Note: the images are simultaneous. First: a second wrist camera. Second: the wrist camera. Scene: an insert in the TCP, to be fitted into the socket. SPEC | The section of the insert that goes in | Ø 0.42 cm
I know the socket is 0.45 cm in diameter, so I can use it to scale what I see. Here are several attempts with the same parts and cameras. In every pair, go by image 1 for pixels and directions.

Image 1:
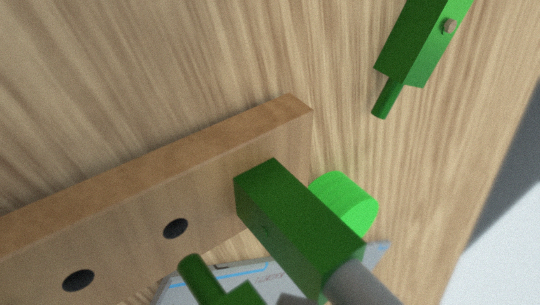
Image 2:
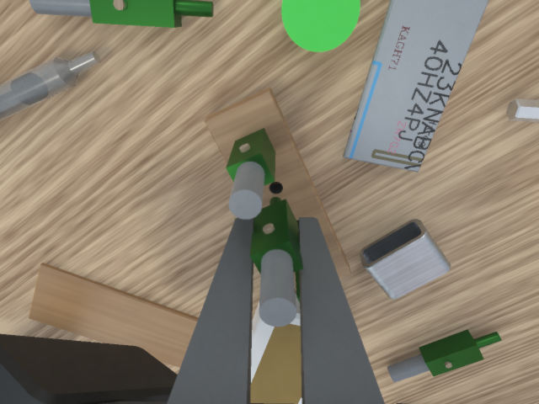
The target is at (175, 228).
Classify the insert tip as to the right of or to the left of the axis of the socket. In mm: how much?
left, 1 mm

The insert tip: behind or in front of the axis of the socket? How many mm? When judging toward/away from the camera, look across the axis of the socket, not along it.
in front, 1 mm

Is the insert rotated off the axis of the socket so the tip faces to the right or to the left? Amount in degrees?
left, 1 degree
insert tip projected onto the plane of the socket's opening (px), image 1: (167, 230)
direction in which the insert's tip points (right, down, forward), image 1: [-0.60, -0.55, 0.58]

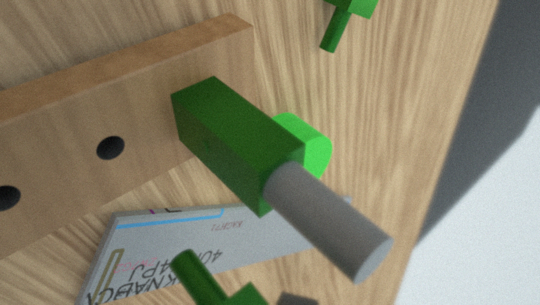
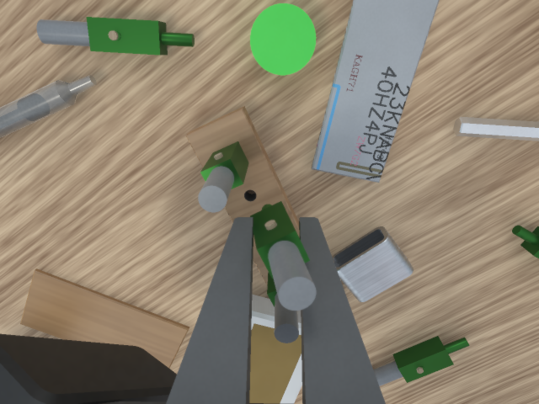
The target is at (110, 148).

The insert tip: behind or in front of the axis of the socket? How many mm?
behind, 8 mm
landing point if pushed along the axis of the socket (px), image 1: (120, 181)
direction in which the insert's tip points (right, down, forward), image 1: [-0.65, -0.64, 0.42]

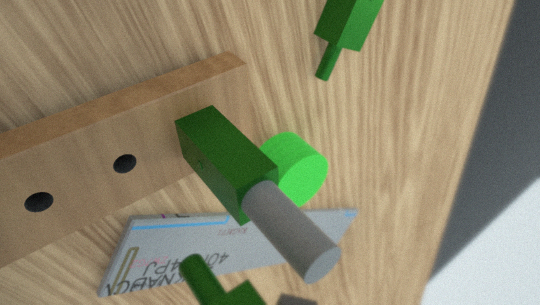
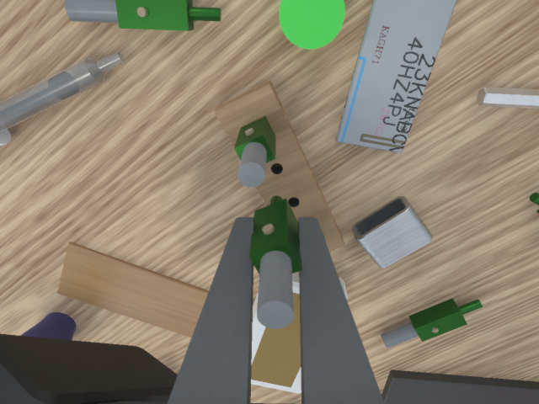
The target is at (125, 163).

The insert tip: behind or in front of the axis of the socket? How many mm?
0 mm

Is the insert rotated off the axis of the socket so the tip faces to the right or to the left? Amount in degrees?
0 degrees
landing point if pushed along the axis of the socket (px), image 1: (125, 164)
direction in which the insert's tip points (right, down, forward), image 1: [-0.59, -0.54, 0.60]
